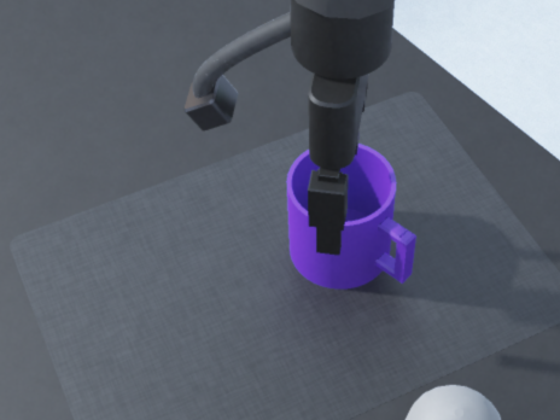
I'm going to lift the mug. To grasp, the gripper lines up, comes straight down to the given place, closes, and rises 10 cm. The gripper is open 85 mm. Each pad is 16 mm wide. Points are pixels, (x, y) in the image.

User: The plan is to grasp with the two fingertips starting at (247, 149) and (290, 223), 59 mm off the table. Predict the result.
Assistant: A finger hits the mug on the way in.
